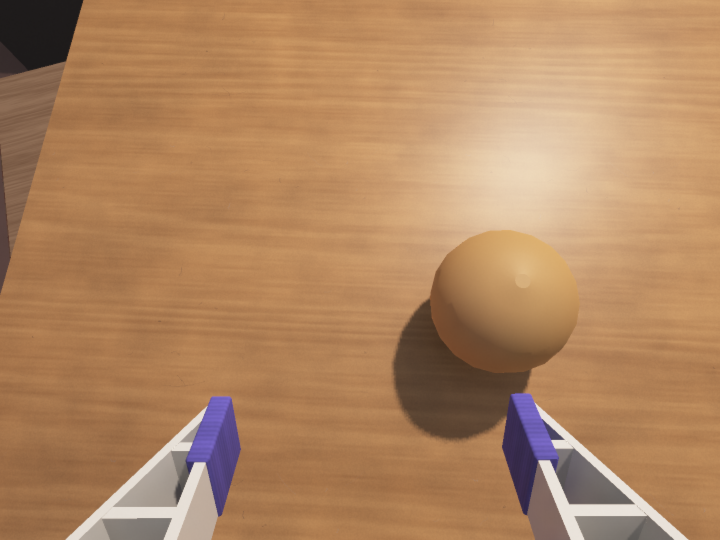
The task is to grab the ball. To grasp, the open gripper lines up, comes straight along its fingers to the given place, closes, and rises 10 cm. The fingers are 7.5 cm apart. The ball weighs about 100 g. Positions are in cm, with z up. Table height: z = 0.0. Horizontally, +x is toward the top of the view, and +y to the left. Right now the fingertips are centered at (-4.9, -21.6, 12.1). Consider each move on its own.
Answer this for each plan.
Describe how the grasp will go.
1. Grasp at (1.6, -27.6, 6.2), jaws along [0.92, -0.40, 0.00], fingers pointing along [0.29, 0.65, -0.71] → It slips out of the fingers as they lift.
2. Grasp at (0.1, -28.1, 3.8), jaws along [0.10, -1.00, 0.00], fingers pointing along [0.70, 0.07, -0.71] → It's held firmly, and lifts cleanly.
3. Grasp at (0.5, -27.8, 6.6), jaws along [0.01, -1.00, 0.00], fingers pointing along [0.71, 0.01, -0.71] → It slips out of the fingers as they lift.
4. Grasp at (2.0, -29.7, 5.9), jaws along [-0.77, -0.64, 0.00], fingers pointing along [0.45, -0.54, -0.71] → It slips out of the fingers as they lift.
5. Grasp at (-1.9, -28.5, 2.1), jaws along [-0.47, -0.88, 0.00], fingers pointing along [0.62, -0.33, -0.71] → A finger hits the ball on the way in.
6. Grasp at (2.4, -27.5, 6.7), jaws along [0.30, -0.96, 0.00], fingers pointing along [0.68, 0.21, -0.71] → It slips out of the fingers as they lift.
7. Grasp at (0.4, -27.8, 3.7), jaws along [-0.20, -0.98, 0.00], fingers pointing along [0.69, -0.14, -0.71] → It's held firmly, and lifts cleanly.
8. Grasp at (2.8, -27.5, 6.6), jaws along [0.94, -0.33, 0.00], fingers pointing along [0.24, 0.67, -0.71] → A finger hits the ball on the way in.
